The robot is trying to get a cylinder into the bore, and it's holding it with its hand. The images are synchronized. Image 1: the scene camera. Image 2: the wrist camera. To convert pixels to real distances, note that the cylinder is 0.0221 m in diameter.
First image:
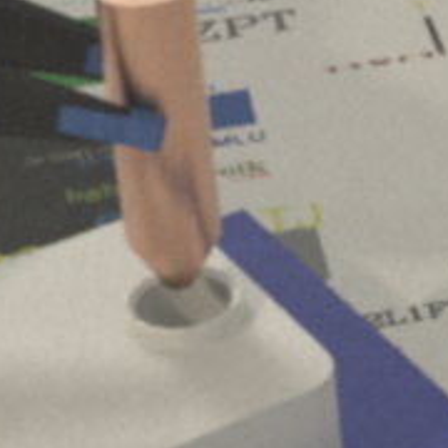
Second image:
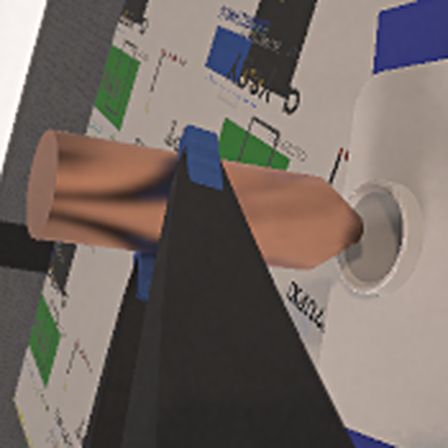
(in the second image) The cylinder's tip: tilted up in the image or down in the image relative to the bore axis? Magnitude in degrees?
Up, 2 deg

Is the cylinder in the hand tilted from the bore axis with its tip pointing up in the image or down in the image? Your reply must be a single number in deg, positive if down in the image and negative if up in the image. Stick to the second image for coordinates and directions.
-2

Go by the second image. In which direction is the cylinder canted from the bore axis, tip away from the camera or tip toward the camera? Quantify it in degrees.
Toward, 1 deg
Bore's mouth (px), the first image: [183, 296]
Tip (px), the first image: [179, 281]
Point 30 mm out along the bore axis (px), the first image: [168, 188]
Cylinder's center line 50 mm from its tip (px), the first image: [157, 93]
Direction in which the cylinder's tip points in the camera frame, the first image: [0.01, 0.91, 0.43]
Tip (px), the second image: [354, 229]
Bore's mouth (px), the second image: [367, 236]
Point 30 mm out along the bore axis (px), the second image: [266, 218]
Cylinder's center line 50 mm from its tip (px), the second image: [166, 202]
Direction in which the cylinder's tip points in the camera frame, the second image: [0.91, 0.16, 0.38]
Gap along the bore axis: 5.1 mm
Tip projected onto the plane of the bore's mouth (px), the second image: [370, 232]
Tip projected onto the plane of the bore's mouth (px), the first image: [182, 299]
